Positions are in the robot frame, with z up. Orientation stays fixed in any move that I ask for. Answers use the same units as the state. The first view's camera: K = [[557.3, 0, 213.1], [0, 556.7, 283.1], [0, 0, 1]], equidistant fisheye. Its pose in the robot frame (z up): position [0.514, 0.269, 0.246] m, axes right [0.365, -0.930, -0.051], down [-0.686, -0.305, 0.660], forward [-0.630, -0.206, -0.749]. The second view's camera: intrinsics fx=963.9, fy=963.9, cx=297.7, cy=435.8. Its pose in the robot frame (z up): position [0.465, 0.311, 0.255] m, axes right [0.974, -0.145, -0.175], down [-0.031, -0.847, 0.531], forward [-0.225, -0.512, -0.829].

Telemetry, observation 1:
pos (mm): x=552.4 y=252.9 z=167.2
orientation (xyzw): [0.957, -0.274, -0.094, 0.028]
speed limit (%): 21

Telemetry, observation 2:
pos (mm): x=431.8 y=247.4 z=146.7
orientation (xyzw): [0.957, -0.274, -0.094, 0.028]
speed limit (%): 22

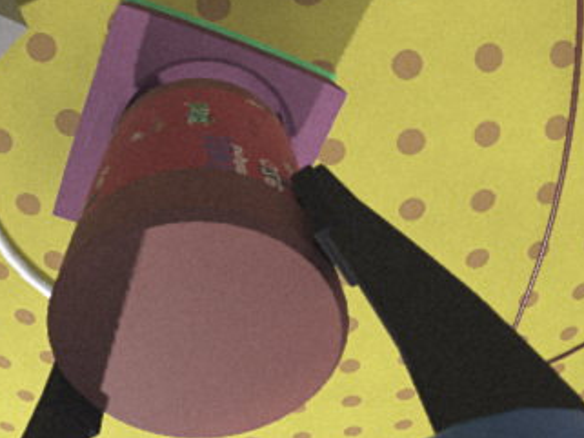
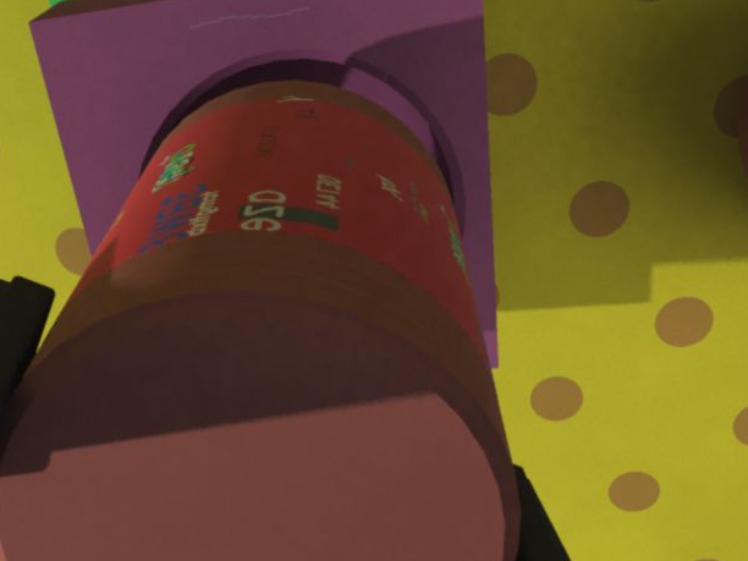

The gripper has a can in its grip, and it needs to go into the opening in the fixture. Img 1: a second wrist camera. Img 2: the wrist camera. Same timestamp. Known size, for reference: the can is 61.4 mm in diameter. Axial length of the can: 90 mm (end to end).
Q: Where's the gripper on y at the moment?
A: 247.4
